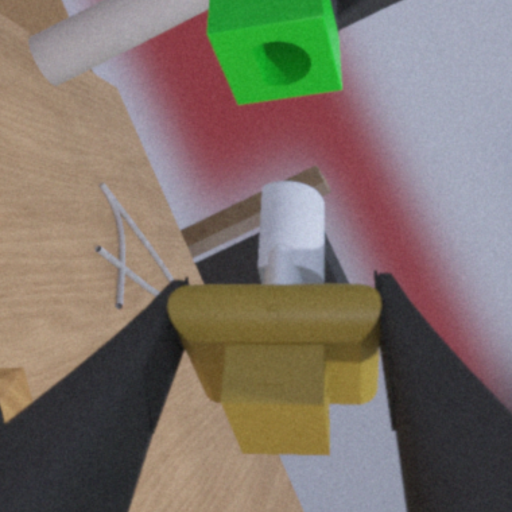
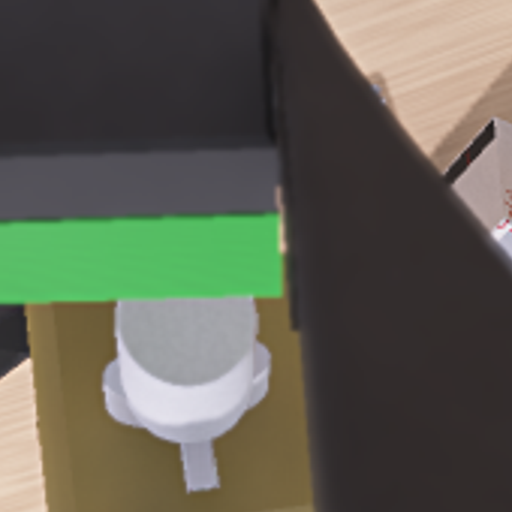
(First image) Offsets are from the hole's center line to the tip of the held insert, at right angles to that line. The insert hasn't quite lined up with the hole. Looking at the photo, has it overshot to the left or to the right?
It has overshot to the right.
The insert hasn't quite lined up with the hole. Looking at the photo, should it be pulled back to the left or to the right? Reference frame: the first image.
It should be pulled back to the left.
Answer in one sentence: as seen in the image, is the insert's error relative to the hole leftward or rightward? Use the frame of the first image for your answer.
Its error is rightward.
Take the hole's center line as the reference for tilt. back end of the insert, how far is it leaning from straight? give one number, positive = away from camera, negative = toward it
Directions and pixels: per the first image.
-2°
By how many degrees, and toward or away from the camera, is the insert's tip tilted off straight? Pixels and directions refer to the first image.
2 degrees, away from the camera.
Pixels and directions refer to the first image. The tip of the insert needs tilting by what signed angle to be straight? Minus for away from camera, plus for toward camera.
+2°
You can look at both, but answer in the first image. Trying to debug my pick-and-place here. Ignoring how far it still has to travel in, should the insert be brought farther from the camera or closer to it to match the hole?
Closer
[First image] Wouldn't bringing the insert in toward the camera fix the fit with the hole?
Yes
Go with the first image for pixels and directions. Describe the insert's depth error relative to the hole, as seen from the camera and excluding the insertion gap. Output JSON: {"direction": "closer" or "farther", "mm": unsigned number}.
{"direction": "farther", "mm": 3.0}
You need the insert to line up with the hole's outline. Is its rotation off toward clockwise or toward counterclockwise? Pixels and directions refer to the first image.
It's off toward clockwise.
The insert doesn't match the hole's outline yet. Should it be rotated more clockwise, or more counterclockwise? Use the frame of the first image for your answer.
It should be rotated more counterclockwise.
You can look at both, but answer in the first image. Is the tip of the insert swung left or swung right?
It's swung right.
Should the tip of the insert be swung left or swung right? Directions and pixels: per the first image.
It should be swung left.
